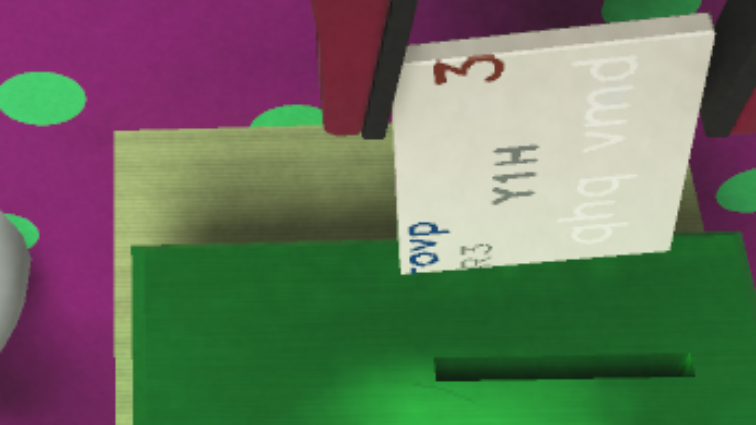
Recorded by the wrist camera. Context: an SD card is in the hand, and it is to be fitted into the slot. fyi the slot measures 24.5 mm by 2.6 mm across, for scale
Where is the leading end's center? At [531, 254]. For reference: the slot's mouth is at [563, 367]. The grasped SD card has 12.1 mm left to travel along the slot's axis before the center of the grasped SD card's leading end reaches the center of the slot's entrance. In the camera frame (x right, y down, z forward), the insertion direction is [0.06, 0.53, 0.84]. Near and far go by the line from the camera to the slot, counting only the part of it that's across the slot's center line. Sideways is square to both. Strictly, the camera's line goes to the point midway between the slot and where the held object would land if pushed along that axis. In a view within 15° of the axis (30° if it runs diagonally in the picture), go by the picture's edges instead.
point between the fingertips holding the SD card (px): [538, 108]
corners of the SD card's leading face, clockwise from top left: [398, 256], [665, 232], [669, 252], [401, 275]
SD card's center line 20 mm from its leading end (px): [541, 129]
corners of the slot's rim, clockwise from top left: [433, 357], [690, 352], [695, 376], [436, 381]
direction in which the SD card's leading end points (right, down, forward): [0.18, 0.53, 0.83]
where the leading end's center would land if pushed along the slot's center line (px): [511, 317]
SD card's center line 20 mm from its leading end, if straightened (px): [573, 128]
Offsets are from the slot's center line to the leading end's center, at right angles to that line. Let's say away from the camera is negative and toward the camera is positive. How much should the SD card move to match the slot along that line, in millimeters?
+3.3 mm
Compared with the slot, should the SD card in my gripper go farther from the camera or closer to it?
It should go closer to the camera.
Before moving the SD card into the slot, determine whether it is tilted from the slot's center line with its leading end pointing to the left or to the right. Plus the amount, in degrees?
7° right
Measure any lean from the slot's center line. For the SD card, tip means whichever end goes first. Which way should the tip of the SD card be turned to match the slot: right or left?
Left
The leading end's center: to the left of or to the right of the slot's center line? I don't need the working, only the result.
left
